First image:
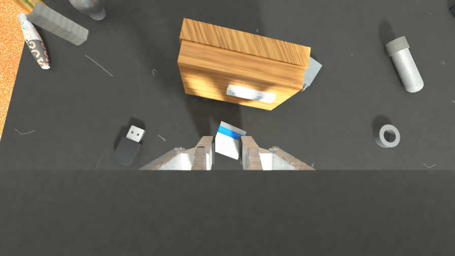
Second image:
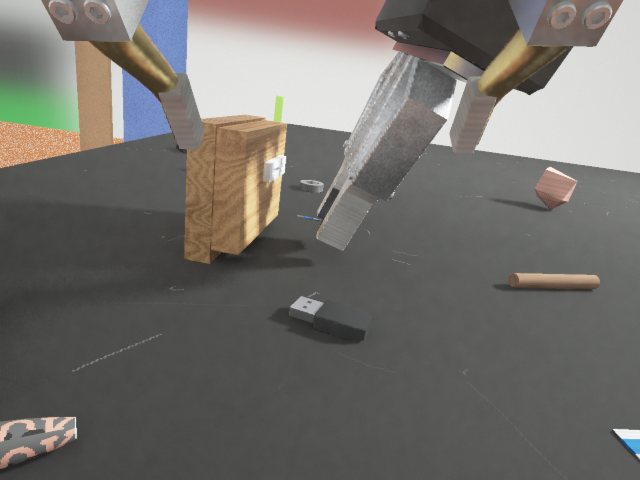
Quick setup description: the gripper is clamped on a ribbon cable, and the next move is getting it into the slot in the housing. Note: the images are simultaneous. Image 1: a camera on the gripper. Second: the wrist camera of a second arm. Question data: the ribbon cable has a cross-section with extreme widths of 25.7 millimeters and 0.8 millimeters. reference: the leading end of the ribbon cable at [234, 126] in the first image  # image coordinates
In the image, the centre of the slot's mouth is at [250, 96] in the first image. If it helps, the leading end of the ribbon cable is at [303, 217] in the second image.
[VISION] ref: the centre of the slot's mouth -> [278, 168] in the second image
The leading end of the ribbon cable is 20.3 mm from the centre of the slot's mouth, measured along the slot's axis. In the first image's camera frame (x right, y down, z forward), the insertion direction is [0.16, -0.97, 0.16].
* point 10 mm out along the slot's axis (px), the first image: [248, 109]
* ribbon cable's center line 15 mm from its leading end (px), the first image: [228, 142]
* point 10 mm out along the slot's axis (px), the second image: [294, 171]
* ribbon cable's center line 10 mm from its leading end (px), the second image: [319, 220]
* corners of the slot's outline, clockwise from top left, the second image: [272, 170], [283, 163], [283, 167], [272, 173]
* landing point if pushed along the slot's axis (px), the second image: [272, 211]
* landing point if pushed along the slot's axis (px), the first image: [237, 104]

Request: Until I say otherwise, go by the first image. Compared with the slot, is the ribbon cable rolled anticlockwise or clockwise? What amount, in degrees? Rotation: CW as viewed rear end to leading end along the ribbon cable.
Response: 18 degrees clockwise

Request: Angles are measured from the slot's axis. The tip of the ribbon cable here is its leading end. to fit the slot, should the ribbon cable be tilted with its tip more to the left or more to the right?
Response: left

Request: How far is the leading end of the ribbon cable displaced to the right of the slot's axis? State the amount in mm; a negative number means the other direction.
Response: -9.1

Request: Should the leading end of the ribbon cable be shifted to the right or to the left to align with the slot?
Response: right

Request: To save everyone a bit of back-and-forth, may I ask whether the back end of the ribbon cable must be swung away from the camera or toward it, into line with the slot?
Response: Away

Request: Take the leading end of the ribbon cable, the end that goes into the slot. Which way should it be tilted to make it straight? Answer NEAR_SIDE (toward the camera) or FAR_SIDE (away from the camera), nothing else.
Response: NEAR_SIDE

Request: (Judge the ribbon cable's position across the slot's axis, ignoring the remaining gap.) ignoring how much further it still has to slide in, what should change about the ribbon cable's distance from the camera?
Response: make it closer

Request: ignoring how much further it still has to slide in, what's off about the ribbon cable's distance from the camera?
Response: it's too far

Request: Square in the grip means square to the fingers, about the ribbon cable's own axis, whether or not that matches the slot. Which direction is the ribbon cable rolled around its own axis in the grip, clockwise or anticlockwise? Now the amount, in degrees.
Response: 26 degrees clockwise
